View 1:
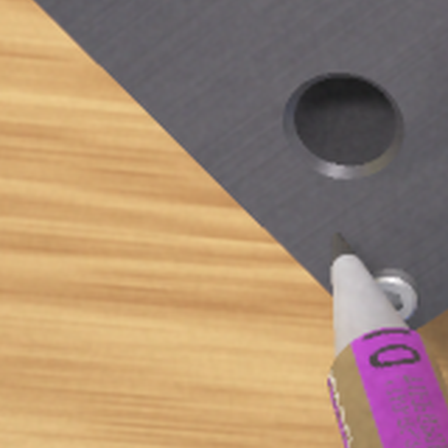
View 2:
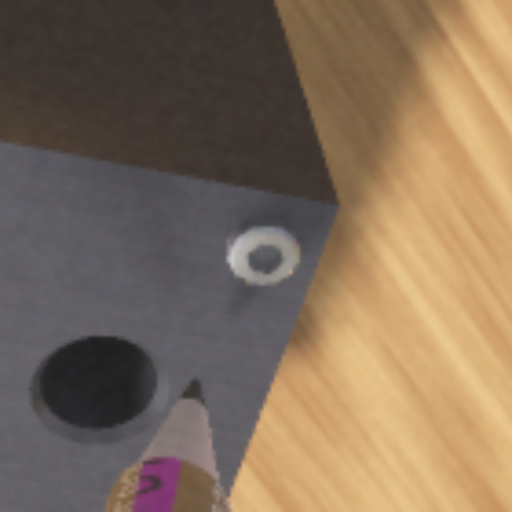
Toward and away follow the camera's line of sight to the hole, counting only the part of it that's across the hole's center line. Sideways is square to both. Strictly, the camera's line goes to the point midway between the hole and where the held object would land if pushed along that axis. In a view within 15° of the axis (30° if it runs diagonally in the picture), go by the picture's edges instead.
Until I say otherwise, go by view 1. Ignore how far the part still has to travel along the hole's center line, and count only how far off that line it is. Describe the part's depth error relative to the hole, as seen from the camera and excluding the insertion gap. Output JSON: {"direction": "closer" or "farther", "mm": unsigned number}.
{"direction": "farther", "mm": 9}

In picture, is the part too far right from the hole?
Yes

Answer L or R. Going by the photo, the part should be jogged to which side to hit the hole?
L

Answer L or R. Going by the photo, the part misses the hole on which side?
R

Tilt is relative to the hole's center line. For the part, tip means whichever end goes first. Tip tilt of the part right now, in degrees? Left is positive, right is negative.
+21°
